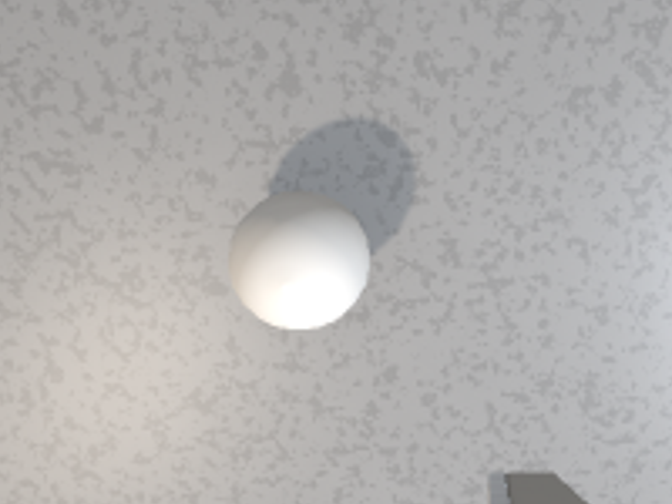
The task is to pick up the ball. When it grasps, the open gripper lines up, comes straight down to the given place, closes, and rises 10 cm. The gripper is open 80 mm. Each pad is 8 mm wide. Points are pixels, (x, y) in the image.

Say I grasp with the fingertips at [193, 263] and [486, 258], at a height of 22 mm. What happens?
It's held firmly, and lifts cleanly.
